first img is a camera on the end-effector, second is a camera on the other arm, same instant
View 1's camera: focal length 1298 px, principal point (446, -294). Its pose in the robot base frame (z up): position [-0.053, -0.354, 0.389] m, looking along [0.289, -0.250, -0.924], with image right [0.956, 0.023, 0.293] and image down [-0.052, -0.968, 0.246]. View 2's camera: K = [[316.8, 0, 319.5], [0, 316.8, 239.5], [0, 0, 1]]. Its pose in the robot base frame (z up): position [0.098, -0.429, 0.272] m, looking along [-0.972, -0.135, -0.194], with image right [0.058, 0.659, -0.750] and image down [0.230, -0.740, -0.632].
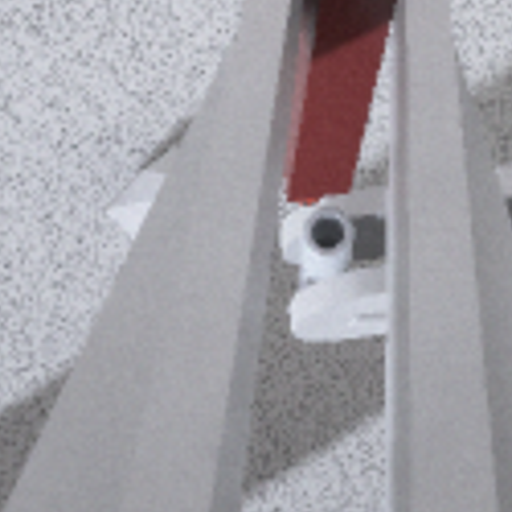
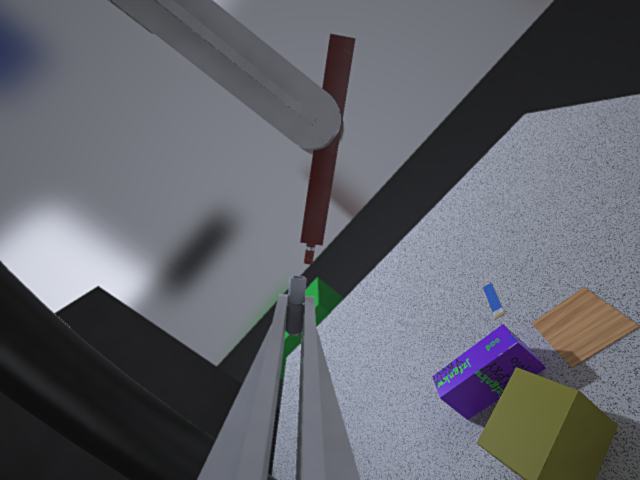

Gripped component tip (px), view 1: (307, 192)
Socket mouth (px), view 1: (328, 232)
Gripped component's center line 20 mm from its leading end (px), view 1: (321, 121)
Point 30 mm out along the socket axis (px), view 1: (333, 145)
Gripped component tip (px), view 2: (308, 263)
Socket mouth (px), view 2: (298, 277)
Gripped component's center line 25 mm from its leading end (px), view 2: (317, 202)
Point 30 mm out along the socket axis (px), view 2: (304, 202)
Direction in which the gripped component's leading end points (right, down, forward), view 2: [-0.15, 0.97, 0.20]
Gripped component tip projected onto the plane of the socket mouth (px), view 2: (306, 276)
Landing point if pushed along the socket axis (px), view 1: (307, 207)
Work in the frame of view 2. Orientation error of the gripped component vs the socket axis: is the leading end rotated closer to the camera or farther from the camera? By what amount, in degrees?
5° farther
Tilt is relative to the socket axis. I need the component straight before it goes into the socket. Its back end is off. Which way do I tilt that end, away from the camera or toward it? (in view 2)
Away from the camera.
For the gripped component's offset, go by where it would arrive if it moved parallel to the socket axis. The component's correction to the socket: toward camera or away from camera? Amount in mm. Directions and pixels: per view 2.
Toward camera, 2 mm.
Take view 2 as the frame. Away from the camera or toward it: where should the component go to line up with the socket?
Toward it
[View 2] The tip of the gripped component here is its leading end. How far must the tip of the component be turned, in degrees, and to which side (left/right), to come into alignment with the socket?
3 degrees, right
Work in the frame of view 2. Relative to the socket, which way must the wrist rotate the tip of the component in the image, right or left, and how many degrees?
Right, 3 degrees
